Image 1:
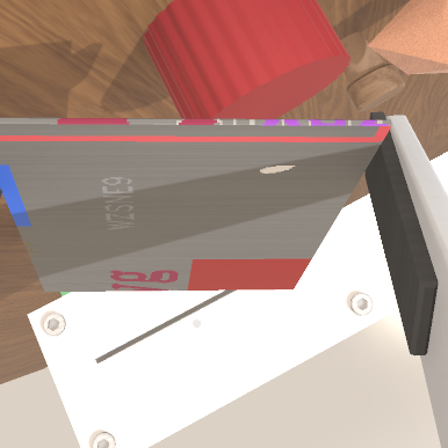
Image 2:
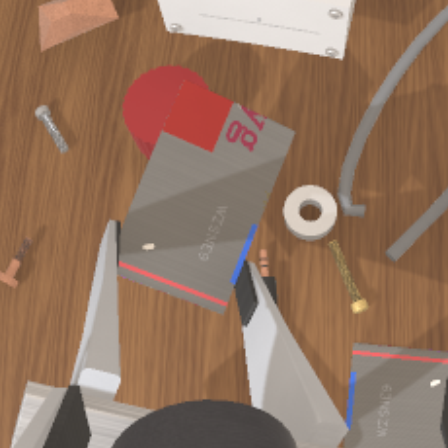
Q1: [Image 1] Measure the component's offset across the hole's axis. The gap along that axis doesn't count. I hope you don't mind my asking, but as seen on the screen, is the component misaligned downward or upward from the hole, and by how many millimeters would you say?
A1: Upward, 4.0 mm
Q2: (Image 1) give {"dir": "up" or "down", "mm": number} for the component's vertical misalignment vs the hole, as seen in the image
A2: {"dir": "up", "mm": 4.0}
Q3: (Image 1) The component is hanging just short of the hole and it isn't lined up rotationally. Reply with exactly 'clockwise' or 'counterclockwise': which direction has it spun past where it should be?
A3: clockwise
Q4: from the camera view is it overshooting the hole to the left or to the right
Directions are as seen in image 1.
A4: to the left
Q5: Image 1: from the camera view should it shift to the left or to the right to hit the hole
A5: to the right
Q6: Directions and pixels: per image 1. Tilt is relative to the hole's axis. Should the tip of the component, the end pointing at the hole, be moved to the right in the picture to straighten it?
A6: Yes
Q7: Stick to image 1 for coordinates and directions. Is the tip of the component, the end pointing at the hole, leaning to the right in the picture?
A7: No
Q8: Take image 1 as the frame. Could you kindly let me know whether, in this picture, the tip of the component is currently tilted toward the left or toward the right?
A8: The tip is tilted toward the left.
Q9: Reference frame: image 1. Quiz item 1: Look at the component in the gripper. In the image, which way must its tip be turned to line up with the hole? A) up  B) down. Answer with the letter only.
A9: A
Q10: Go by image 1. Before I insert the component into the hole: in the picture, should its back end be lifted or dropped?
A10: Dropped
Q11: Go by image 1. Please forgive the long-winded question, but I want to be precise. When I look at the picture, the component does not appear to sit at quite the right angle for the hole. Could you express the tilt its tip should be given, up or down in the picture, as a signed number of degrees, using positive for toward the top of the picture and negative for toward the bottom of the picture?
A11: +12°
